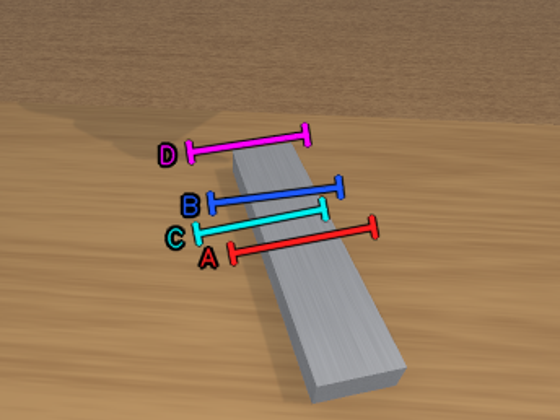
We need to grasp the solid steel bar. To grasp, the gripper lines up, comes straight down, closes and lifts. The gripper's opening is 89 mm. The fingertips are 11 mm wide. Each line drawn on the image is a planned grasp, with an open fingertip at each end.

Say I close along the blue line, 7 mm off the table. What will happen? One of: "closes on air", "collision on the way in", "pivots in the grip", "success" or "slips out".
pivots in the grip
